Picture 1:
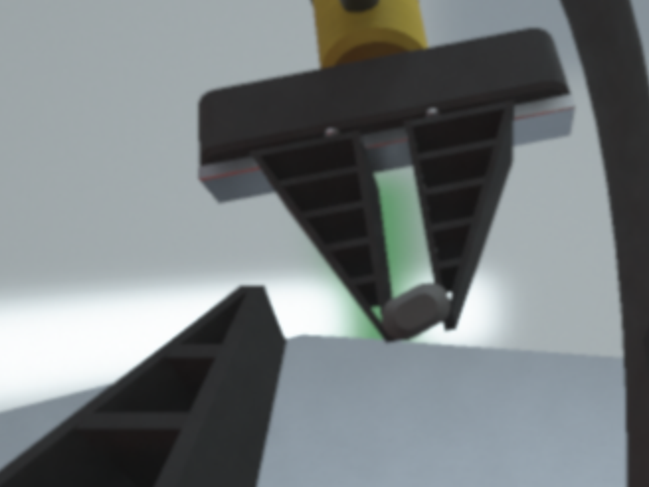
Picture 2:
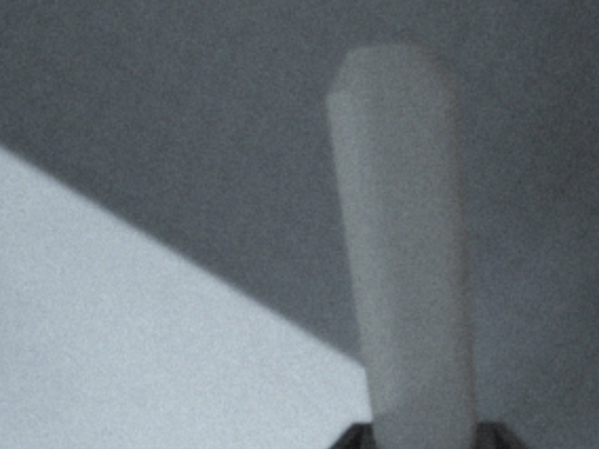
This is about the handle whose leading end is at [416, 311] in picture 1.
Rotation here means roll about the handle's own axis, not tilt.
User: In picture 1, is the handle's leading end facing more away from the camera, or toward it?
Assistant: toward
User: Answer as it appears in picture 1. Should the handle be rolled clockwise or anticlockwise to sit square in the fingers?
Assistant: clockwise
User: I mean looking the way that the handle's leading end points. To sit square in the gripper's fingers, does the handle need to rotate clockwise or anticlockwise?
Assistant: anticlockwise
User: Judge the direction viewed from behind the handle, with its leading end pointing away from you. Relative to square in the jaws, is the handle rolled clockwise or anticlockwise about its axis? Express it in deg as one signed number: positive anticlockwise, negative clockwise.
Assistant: -17.9
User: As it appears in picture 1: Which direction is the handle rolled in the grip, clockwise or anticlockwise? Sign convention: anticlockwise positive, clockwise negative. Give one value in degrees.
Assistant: 17.9
